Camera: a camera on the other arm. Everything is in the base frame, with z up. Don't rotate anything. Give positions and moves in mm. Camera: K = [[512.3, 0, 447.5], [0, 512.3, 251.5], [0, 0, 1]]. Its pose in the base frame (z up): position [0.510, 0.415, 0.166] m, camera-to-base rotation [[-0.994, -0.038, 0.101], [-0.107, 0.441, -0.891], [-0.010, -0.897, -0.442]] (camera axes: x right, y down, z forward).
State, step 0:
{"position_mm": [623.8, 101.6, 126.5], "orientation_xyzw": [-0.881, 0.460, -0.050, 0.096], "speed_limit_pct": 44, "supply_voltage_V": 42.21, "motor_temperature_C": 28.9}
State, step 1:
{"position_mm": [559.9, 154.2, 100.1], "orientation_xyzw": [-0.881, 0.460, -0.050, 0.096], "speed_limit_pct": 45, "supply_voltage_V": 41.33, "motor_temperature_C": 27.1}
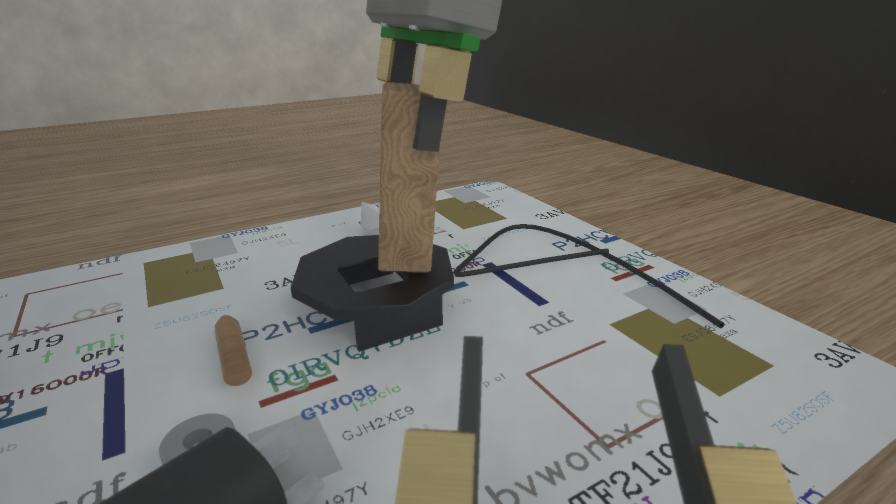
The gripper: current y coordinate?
154.2

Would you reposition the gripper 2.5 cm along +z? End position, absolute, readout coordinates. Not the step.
[559.9, 154.2, 125.1]

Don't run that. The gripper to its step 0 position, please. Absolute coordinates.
[623.8, 101.6, 126.5]
